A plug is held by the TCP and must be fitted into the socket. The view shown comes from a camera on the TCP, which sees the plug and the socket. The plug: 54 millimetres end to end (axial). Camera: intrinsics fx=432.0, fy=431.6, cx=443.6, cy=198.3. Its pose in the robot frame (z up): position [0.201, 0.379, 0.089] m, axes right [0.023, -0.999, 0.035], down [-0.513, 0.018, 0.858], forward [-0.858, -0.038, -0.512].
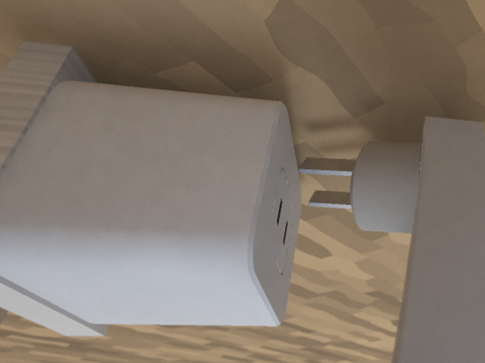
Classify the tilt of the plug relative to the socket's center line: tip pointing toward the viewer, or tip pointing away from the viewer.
Away

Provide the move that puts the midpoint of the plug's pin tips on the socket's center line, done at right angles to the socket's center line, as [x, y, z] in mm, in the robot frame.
[2.7, -0.4, 15.9]

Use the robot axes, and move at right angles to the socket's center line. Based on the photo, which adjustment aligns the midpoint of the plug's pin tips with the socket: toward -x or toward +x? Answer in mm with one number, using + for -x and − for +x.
-2.7

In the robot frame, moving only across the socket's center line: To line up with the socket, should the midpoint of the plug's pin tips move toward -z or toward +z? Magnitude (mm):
15.9 mm +z

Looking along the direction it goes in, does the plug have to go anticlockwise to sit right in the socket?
Yes

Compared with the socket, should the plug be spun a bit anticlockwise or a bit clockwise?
anticlockwise

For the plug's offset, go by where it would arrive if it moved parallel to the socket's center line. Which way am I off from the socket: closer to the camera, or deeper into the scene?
Deeper into the scene.

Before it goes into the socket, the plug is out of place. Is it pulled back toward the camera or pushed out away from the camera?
Pushed out

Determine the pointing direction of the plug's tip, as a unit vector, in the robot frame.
[-0.10, 0.98, -0.14]

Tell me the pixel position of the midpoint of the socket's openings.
(282,222)

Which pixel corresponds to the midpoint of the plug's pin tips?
(307,182)

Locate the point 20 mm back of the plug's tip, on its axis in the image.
(369,185)

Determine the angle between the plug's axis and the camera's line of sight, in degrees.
65.4

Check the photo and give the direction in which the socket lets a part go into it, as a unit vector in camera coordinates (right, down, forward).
[-0.98, -0.06, -0.18]

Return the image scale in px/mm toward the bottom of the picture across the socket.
3.5

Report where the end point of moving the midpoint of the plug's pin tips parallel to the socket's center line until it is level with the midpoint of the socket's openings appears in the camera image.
(291,180)
